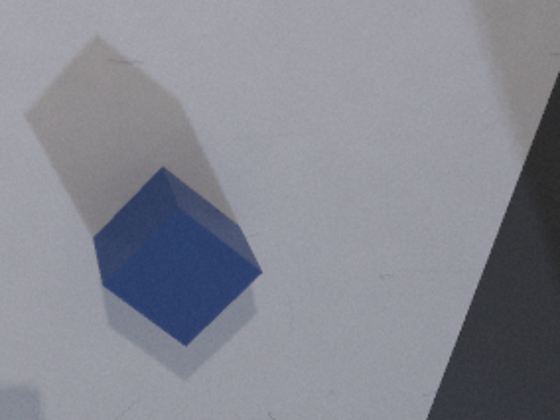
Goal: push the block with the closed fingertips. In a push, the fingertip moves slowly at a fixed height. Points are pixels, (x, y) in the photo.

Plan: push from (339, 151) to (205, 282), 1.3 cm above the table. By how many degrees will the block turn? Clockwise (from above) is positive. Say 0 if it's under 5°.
52
